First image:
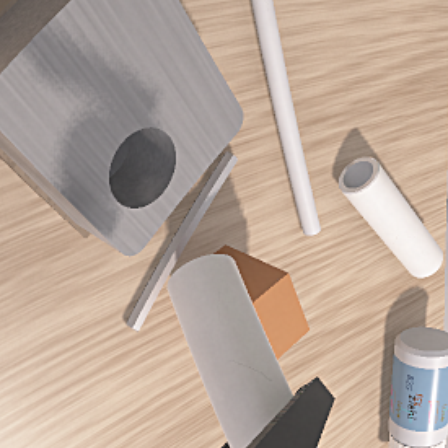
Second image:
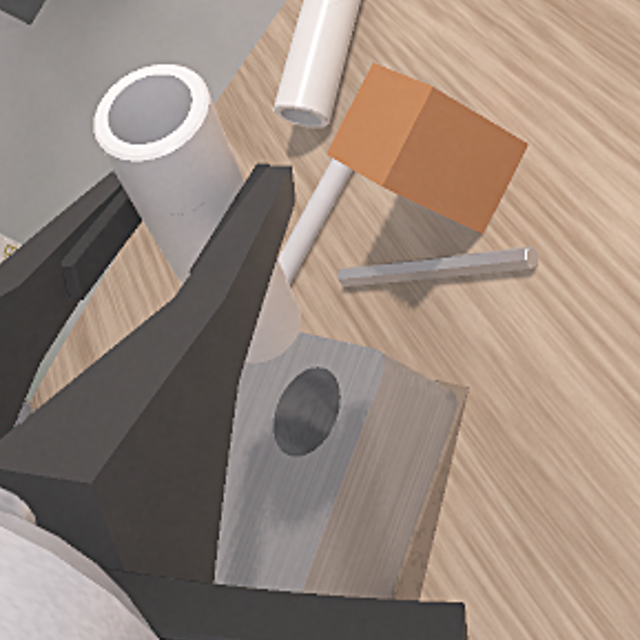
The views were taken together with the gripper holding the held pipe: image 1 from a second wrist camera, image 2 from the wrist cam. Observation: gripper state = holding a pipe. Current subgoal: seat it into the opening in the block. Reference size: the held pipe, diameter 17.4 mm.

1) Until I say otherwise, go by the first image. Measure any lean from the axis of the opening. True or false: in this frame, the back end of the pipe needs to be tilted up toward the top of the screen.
True
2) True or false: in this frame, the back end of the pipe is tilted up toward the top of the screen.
False
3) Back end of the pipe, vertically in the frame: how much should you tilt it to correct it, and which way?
33°, up
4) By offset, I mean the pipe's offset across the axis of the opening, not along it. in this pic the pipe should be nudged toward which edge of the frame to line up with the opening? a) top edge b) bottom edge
a
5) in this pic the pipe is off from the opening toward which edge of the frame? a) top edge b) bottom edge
b
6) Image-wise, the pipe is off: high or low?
Low
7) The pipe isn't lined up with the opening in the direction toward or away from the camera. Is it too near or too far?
Too far
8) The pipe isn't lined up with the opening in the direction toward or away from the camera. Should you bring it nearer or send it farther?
Nearer
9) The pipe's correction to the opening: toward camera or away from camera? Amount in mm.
Toward camera, 6.7 mm.
